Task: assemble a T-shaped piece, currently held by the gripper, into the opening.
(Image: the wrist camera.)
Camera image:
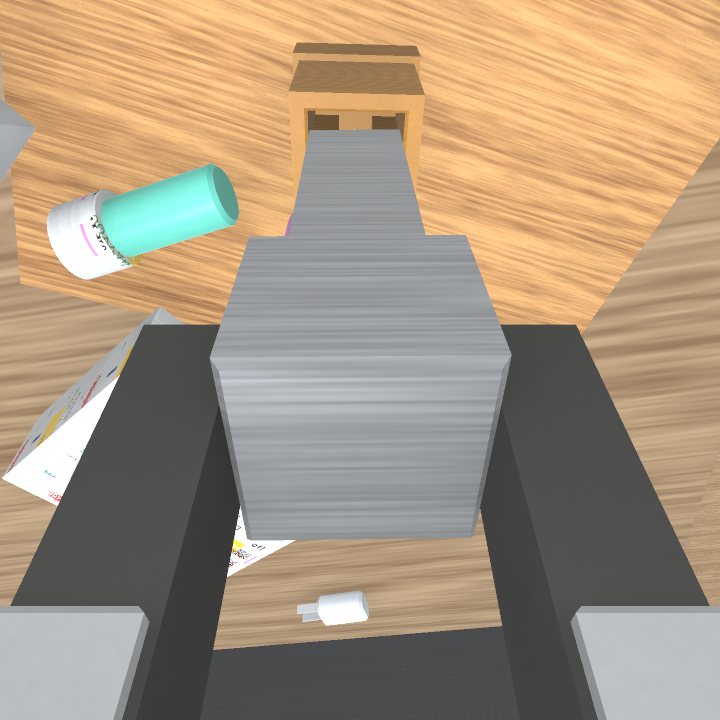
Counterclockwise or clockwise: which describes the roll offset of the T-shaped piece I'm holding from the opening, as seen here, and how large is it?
Counterclockwise, 1.5°.
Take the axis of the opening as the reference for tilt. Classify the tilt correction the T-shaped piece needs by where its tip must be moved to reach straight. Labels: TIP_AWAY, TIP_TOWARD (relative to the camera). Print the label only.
TIP_TOWARD
